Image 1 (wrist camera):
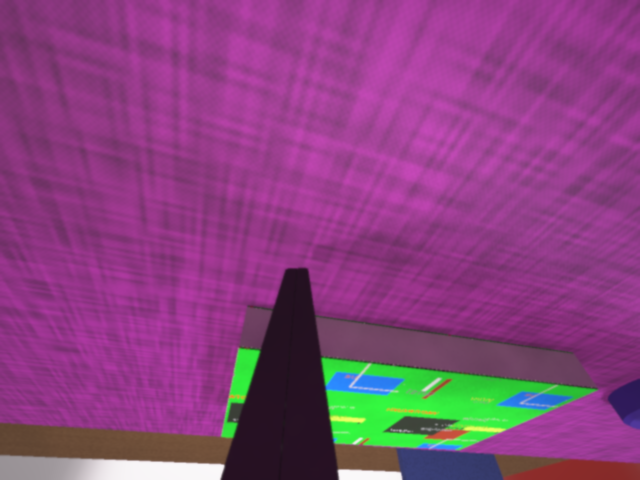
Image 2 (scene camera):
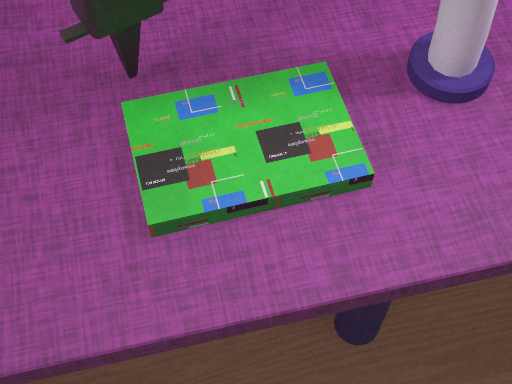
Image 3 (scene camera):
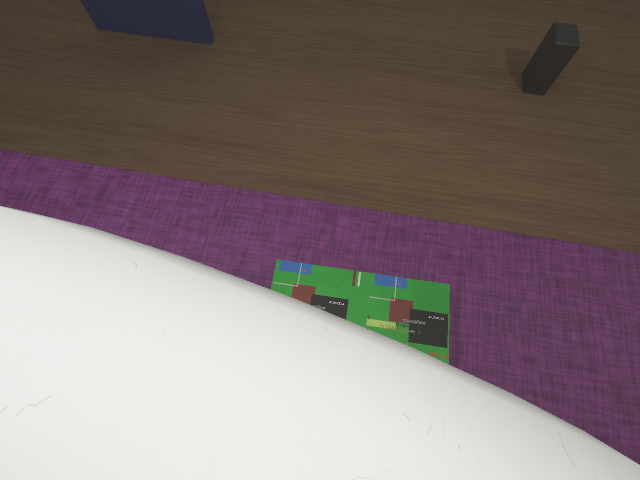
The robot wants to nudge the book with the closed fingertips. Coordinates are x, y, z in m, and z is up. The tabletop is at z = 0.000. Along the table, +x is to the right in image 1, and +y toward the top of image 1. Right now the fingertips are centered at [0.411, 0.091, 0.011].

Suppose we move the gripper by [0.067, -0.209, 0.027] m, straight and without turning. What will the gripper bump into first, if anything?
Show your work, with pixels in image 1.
Path of the gripper's tip: [297, 272] to [391, 464]
Height above the table: 0.011 m to 0.038 m
After 0.048 m, a finger hits the book at [321, 358].
Answer: The book

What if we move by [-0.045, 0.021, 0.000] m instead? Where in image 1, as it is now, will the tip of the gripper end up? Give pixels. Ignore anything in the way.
[168, 235]
